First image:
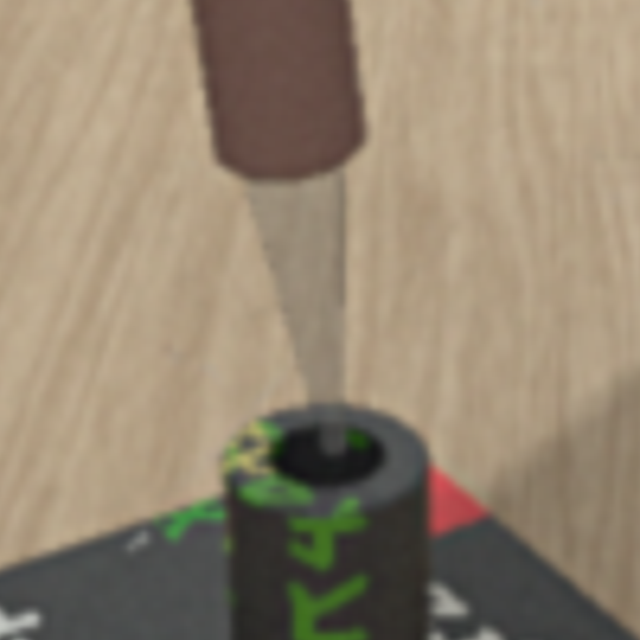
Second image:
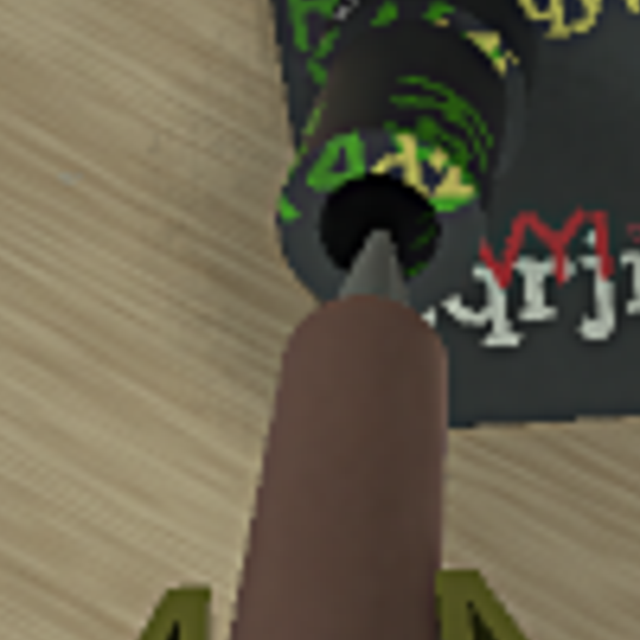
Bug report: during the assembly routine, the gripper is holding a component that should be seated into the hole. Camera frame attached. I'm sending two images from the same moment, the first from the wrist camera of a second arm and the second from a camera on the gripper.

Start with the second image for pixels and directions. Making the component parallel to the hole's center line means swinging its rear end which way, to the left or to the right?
Left

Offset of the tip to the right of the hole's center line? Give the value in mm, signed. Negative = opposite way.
0.3

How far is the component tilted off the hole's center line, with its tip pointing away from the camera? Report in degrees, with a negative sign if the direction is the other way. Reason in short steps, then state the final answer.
Tip at x=380, y=239
50 mm back along its center line: x=351, y=488
If it were straight, that would be at x=295, y=532
The difference has a component of 55.8 px nearer to the camera
At about 11.96 px/mm, that's 55.8 / 11.96 = 4.7 mm
Its rear end leans asin(4.7 / 50) = 5° that way, so its tip points further from the camera
Final answer: 5
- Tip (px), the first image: x=334, y=450
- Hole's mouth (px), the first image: x=325, y=455
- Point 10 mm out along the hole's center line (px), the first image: x=323, y=357
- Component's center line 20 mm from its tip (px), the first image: x=305, y=247
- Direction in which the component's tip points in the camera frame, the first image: [0.14, 0.89, 0.44]
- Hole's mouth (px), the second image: x=379, y=229
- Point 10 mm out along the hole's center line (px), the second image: x=364, y=277
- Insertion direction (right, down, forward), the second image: [0.12, -0.38, 0.92]
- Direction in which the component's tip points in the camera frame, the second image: [0.04, -0.31, 0.95]
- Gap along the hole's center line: 0.3 mm
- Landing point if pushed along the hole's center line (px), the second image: x=380, y=238
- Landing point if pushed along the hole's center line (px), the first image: x=334, y=452
